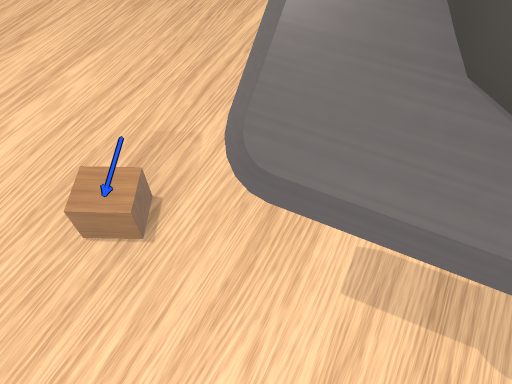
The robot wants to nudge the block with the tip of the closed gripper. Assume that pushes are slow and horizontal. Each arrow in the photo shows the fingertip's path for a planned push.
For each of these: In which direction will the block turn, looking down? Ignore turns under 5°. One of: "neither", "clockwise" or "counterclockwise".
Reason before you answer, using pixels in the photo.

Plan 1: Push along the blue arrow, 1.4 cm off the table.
Center of mass: (112, 203)
Path: (121, 138) to (104, 194)
Looking along the push, its line passes 0.9 cm right of the center of mass.
Pushing on the right turns it counterclockwise.
Answer: counterclockwise
